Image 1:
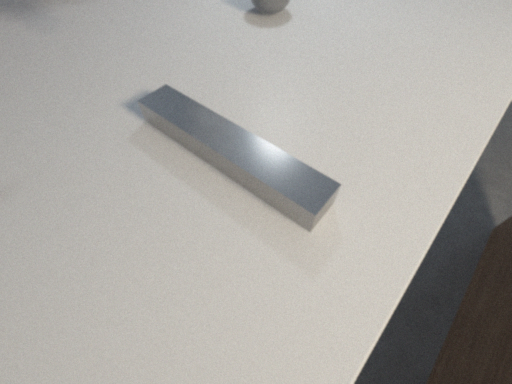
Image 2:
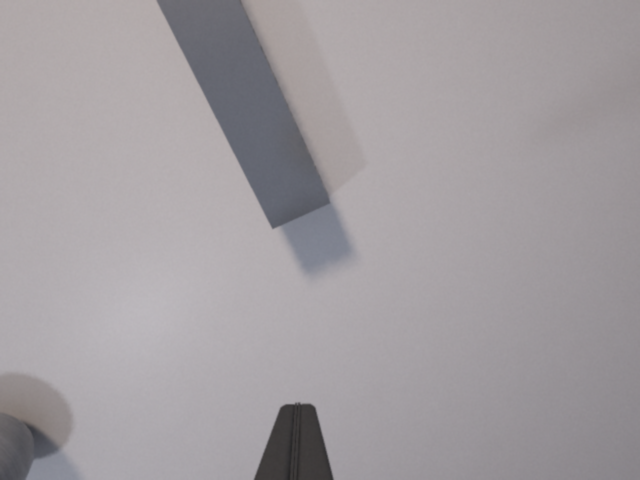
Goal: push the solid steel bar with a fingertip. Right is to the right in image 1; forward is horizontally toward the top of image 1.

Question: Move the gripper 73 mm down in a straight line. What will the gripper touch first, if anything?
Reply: Nothing
